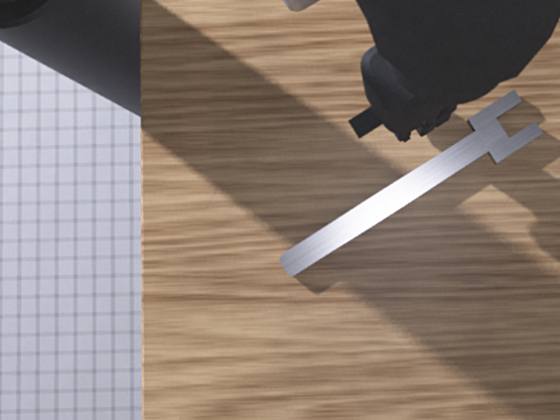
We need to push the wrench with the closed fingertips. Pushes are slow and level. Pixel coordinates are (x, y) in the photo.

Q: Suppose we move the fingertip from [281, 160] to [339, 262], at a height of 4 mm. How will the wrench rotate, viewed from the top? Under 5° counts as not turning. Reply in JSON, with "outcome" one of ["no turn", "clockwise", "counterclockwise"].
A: {"outcome": "counterclockwise"}
